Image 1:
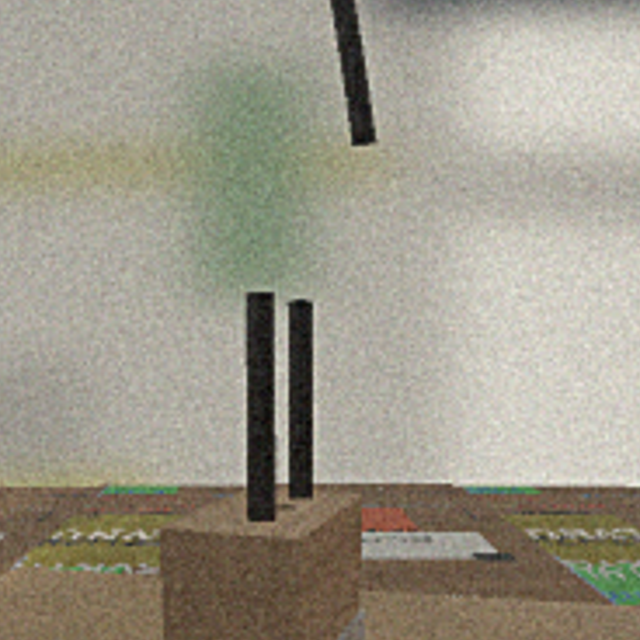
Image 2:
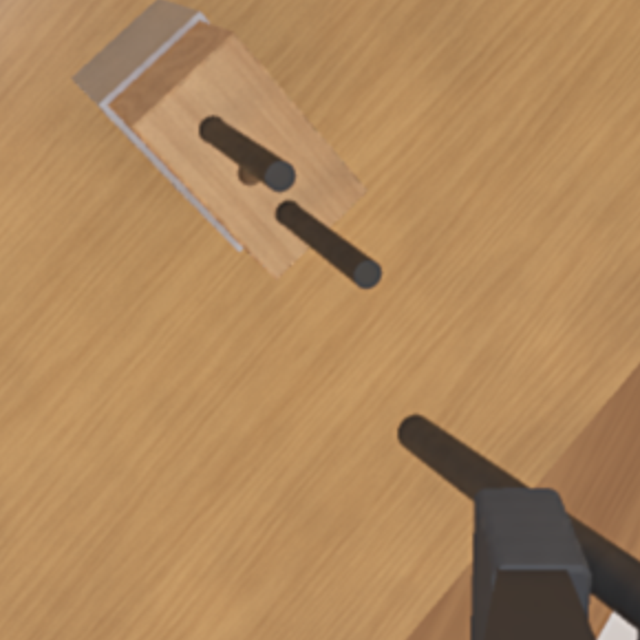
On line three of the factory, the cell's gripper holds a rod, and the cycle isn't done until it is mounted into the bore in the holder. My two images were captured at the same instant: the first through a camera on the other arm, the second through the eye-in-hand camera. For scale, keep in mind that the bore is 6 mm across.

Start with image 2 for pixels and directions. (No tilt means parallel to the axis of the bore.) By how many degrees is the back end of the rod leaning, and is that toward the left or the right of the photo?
5°, toward the left.
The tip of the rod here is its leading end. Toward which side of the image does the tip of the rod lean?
Right
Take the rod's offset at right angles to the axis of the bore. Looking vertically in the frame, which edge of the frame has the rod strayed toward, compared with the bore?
The bottom edge
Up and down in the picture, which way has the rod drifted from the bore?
Down
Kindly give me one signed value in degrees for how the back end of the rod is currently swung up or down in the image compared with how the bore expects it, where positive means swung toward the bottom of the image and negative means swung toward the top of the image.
-11°
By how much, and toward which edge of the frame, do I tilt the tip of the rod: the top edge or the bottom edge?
11° toward the top edge
